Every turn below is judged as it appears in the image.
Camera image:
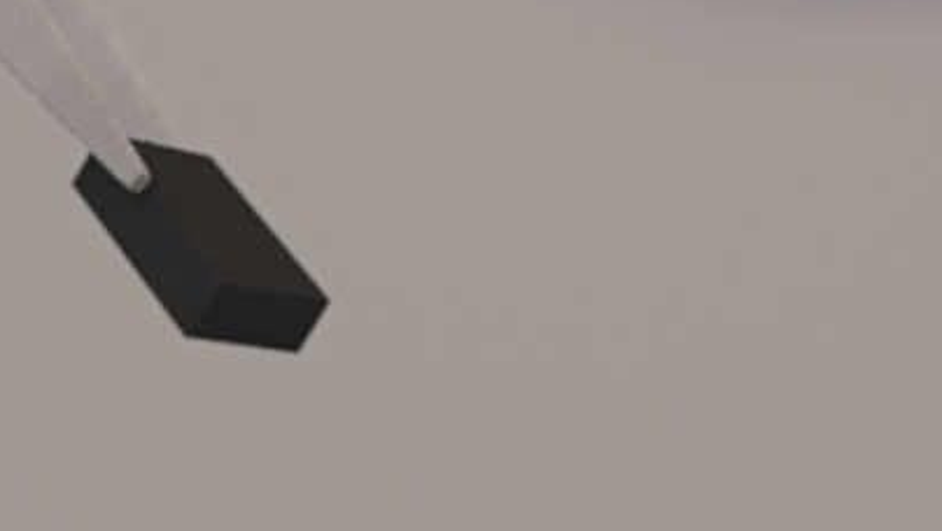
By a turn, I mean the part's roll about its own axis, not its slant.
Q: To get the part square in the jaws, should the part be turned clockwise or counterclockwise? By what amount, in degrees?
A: Clockwise, 23°
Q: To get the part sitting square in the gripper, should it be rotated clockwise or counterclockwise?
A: Clockwise
